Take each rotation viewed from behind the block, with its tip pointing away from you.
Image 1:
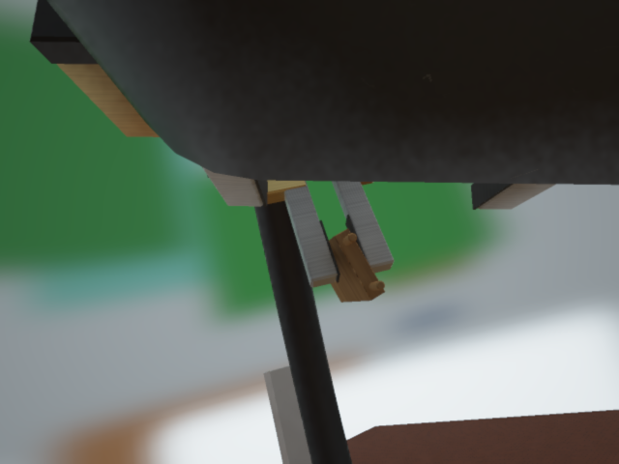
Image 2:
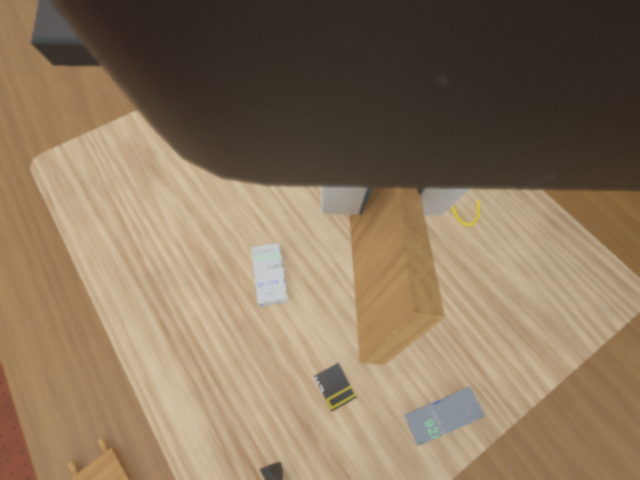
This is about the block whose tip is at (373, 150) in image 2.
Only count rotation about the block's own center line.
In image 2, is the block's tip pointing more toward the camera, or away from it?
Away
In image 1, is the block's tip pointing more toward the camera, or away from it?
Toward
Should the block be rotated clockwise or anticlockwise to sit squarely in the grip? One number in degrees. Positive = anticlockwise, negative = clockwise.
17
